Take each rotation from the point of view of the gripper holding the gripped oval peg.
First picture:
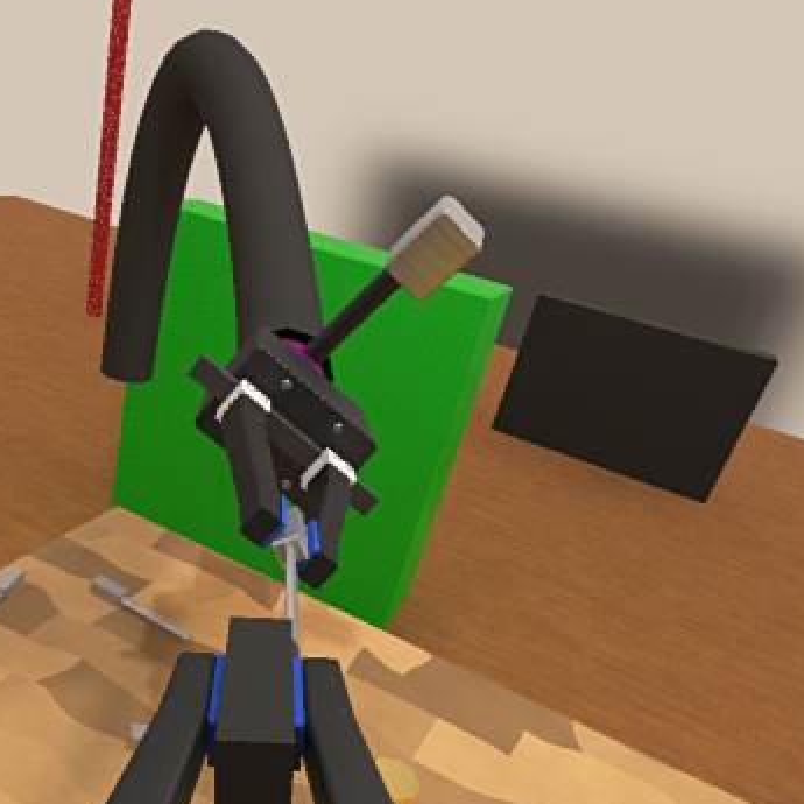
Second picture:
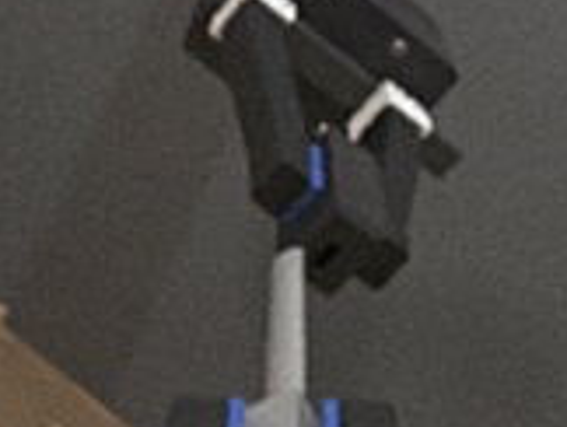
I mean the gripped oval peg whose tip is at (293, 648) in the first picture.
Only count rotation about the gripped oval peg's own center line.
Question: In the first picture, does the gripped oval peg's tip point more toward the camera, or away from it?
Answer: toward
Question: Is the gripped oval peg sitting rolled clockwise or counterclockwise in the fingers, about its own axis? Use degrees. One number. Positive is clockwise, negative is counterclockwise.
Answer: -28.8
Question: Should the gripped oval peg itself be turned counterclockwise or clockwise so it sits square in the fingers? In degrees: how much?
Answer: clockwise, 28.8°
